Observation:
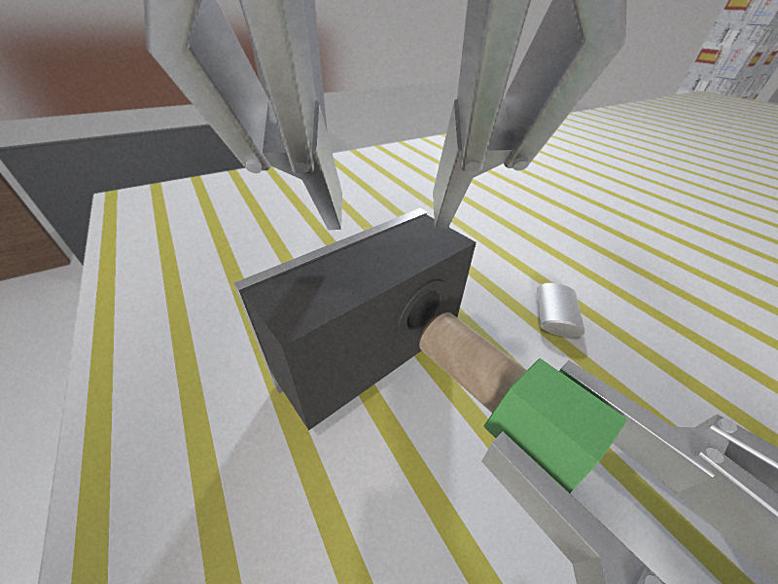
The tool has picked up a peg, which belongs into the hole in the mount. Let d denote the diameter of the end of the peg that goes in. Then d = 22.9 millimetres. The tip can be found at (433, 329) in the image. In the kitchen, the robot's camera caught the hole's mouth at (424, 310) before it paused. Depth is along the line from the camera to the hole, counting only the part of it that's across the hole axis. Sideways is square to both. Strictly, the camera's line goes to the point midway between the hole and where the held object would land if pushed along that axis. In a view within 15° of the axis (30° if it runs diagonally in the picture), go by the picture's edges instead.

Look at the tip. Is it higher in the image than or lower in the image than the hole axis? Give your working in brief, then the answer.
Tip at (433, 329), hole at (424, 310)
Gap along the axis ≈ 10.7 mm
Pushed straight in, it lands at (418, 317)
Its miss has a component of 8.7 px toward the bottom of the picture
Scale that way ≈ 1.97 px/mm
Offset = 8.7 / 1.97 = 4.4 mm
Answer: lower
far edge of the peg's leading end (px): (439, 334)
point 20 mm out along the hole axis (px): (454, 334)
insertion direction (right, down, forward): [-0.64, -0.53, 0.56]
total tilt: 1°
